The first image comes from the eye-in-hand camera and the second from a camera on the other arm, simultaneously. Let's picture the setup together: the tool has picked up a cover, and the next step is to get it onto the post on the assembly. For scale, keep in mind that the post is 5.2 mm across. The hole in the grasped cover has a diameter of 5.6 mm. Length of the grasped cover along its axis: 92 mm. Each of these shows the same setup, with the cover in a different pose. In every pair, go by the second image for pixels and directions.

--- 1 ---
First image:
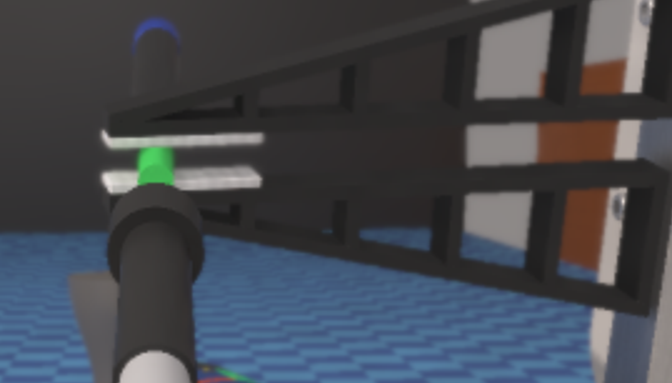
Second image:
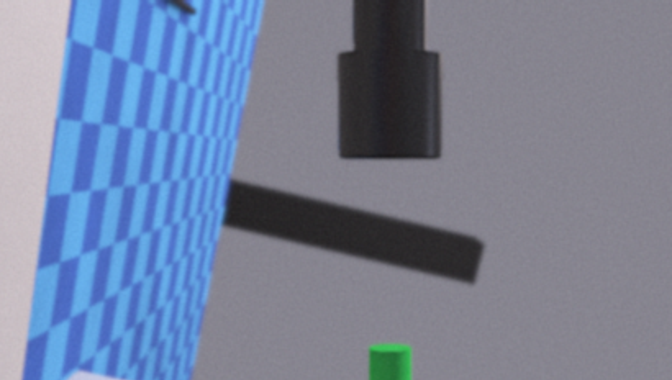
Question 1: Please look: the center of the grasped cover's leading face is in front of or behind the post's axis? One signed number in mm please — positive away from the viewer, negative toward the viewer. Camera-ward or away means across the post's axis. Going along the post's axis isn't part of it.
0

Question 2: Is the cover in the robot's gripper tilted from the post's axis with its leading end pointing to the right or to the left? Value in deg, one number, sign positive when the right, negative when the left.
0

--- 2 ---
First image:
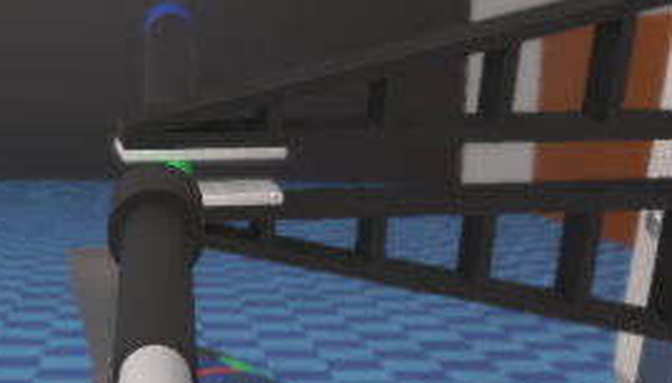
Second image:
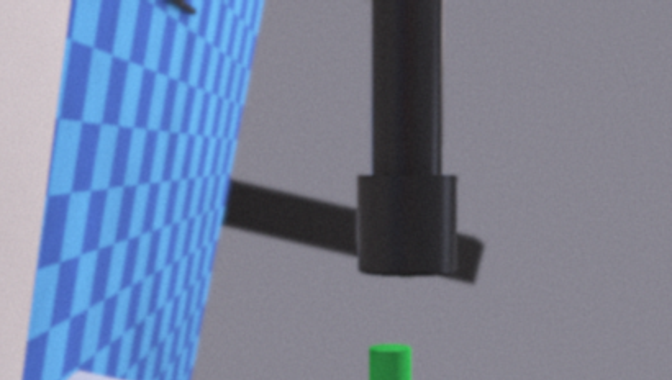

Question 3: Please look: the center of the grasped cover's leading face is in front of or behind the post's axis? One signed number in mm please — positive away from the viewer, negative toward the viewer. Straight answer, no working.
2

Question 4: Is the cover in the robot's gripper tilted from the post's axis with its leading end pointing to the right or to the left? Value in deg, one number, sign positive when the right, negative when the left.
0

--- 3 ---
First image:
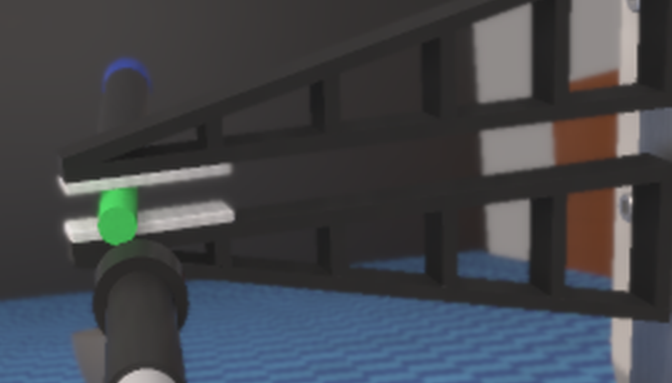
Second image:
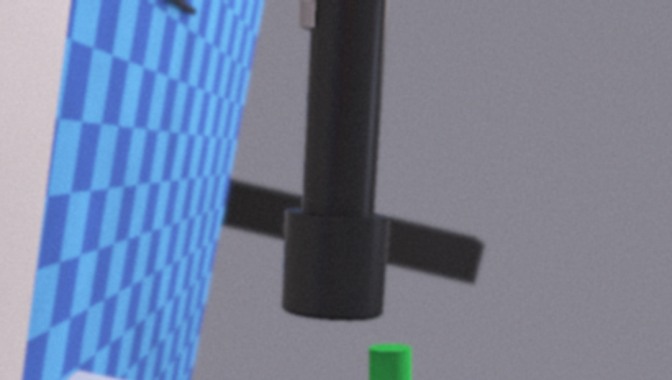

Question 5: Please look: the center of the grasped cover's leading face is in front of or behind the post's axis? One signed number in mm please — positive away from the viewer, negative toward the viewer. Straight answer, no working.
-2

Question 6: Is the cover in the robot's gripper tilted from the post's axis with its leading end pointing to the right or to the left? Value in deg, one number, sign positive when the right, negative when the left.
-4
